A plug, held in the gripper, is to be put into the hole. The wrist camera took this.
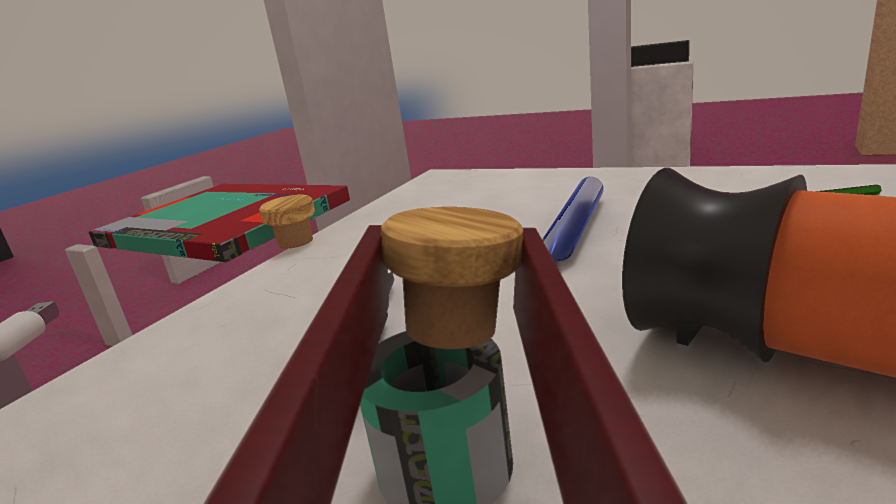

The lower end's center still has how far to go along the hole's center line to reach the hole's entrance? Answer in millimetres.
7.9 mm
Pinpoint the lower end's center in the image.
(450, 327)
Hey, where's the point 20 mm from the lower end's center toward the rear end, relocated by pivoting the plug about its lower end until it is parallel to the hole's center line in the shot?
(437, 240)
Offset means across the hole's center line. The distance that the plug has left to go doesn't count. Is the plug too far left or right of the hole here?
right
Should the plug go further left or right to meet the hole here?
left
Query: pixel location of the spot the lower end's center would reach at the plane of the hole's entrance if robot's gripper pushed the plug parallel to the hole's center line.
(455, 359)
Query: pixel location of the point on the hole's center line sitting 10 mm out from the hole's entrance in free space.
(420, 322)
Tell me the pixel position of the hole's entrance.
(427, 362)
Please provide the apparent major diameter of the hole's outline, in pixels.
94 px
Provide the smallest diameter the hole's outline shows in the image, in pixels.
52 px
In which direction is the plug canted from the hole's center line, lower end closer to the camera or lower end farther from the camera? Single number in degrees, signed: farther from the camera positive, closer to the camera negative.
-3
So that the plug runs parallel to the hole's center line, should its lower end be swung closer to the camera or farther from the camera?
Farther
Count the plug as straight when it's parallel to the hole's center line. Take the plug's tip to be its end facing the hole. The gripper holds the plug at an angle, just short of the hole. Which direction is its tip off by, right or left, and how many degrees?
Left, 9 degrees
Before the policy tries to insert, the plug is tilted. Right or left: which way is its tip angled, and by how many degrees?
Left, 9 degrees
